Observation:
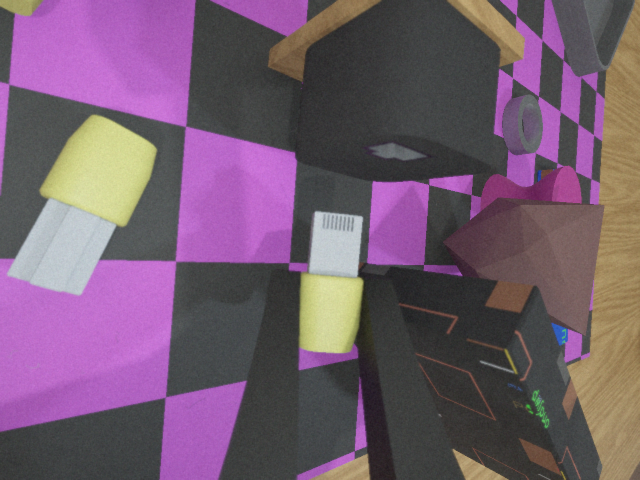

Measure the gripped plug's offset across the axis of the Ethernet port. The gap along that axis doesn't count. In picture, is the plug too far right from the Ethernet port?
No
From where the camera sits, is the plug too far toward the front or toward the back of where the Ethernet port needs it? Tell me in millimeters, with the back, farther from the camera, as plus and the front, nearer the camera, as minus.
+11.7 mm
